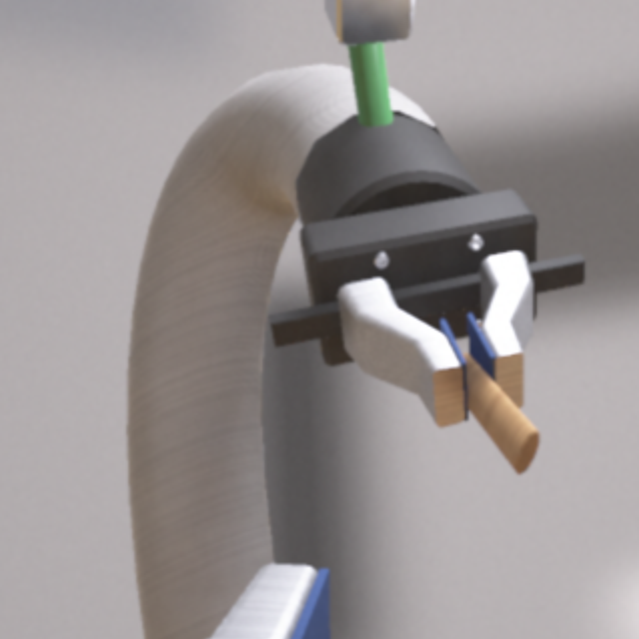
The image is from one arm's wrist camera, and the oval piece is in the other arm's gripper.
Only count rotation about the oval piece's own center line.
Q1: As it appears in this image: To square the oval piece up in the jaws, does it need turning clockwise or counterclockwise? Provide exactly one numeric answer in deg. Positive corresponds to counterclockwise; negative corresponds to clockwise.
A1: 30
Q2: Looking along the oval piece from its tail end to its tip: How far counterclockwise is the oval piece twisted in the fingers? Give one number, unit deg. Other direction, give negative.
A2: 30
